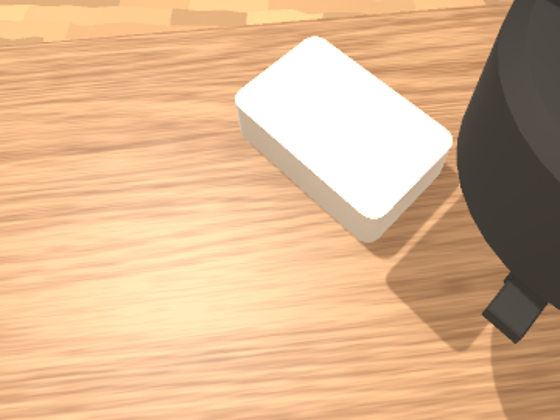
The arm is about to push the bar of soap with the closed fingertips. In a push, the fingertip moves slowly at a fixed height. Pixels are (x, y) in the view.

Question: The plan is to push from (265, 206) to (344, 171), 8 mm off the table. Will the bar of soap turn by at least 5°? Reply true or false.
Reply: true
